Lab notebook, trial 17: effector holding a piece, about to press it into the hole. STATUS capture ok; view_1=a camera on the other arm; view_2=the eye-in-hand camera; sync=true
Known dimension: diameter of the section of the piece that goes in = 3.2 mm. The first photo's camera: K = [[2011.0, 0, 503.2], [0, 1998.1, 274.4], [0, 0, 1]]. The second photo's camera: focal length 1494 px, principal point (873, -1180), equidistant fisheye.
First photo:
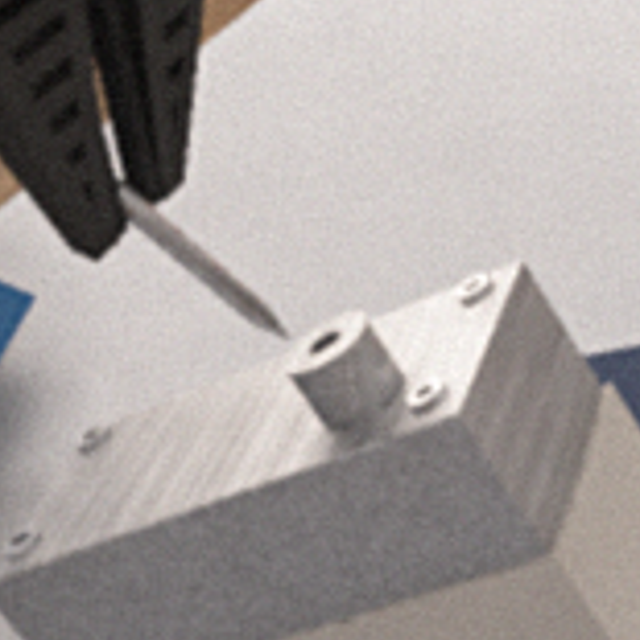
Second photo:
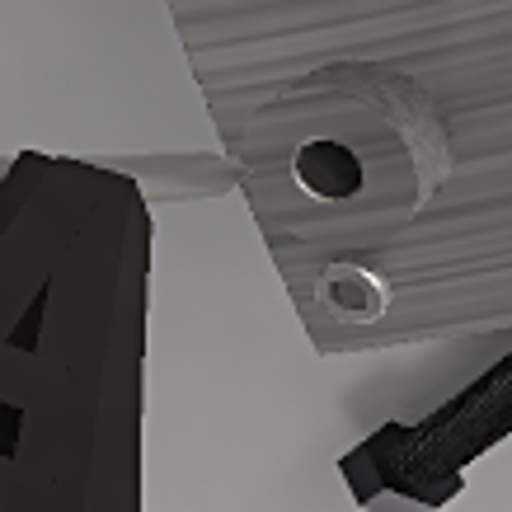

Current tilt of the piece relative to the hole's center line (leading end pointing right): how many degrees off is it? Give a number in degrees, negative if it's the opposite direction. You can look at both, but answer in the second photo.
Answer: 10.8
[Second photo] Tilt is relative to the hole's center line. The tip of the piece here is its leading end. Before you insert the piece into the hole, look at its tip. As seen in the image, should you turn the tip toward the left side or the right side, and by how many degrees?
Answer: The left side, 10.8 degrees
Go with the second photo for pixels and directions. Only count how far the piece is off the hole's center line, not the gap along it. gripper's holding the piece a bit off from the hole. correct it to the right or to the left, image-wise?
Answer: to the right
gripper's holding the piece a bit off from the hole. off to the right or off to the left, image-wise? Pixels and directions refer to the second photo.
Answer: to the left
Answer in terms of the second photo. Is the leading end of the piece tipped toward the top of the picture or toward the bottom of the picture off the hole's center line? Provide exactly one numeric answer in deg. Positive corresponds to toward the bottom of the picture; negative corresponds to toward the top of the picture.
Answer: 9.9
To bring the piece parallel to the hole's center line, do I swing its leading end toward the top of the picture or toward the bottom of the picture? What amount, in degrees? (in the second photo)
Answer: up, 9.9°
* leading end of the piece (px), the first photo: (288, 338)
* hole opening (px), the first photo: (324, 342)
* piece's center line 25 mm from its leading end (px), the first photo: (133, 208)
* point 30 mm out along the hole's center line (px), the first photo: (191, 147)
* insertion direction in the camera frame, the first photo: [0.50, 0.79, 0.36]
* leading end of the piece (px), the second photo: (249, 170)
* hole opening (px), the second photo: (327, 170)
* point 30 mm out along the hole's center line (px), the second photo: (137, 318)
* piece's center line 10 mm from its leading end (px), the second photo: (160, 178)
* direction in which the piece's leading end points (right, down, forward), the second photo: [0.16, 0.68, 0.72]
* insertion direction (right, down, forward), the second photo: [-0.02, 0.55, 0.83]
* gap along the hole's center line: 3.8 mm
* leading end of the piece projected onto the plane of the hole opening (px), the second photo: (269, 156)
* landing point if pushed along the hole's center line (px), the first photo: (305, 362)
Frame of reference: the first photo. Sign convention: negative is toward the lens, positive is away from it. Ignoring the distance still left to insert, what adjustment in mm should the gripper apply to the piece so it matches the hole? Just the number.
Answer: 2.1
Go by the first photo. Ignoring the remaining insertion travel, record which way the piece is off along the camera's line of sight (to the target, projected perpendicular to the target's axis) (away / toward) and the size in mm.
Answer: Toward, 2.1 mm
